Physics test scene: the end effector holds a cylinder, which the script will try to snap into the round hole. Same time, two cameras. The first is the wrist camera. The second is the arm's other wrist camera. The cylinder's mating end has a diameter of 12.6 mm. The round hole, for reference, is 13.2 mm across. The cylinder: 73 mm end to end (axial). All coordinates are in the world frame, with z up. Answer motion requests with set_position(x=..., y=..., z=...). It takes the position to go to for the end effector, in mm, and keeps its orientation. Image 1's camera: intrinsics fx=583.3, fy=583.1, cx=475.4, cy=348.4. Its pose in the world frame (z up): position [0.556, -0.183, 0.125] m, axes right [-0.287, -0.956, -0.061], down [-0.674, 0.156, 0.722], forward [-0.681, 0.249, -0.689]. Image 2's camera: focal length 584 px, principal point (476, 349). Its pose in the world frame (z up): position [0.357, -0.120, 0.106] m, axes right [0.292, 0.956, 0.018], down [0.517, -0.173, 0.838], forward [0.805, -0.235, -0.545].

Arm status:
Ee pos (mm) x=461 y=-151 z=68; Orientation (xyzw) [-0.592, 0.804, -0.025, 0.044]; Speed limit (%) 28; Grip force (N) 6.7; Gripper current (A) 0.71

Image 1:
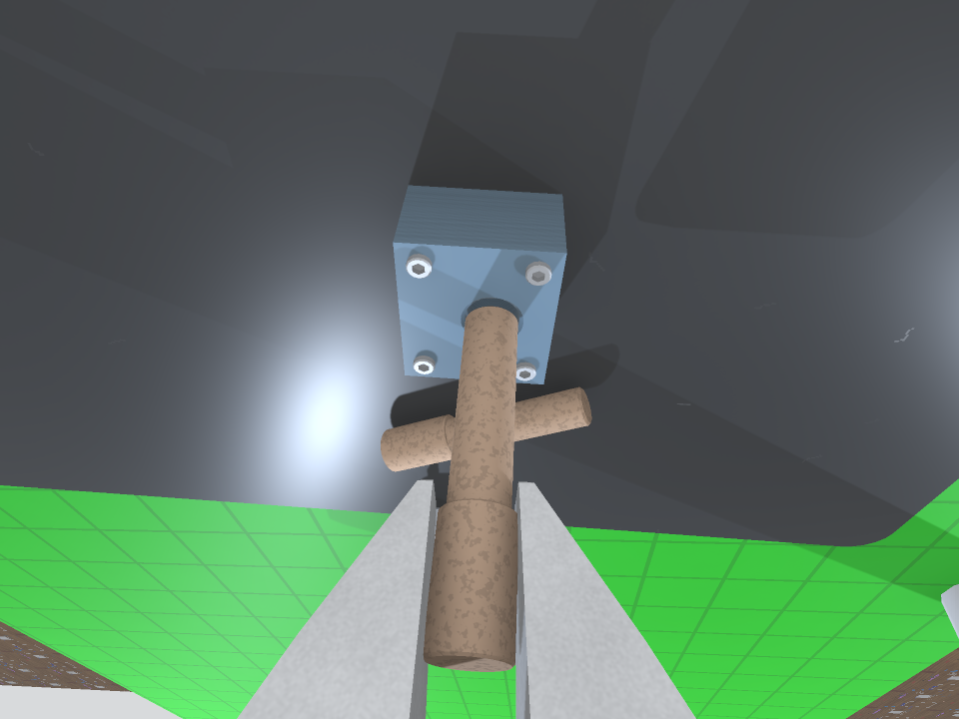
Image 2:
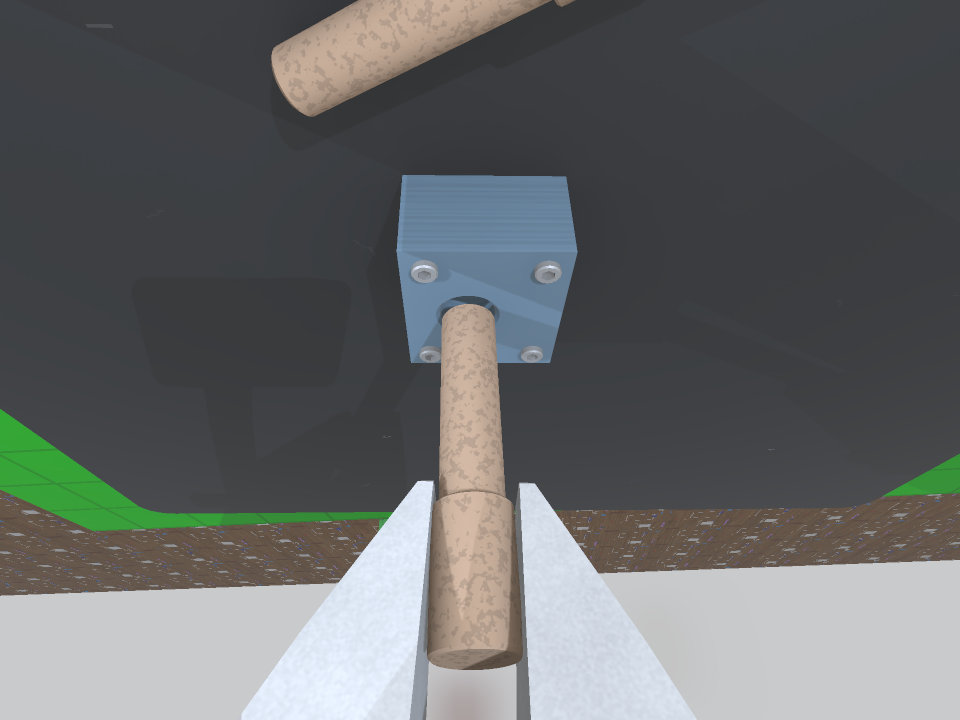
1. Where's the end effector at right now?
x=461 y=-151 z=68

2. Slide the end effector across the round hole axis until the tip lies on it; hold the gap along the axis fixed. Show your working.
Now at x=461 y=-151 z=68
Move by x=-1 y=0 z=0
x: 461 - 1 = 460
y: -151 + 0 = -151
z: 68 + 0 = 68
Answer: set_position(x=460, y=-151, z=68)
